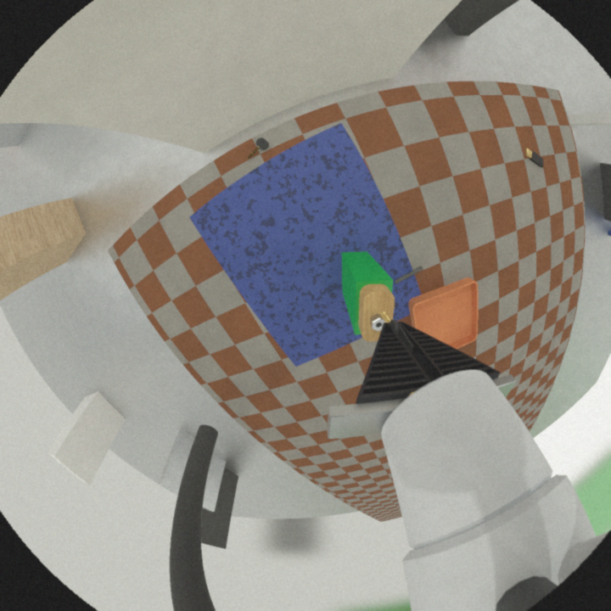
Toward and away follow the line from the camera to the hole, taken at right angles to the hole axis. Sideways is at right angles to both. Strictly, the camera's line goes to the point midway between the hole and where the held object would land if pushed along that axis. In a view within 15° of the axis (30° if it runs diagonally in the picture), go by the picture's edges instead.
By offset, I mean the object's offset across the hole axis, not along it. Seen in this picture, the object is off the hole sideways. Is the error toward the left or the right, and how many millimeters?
Toward the right, 7 mm

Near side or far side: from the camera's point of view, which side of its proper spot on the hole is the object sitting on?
Near side

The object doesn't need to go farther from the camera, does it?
Yes, it does.
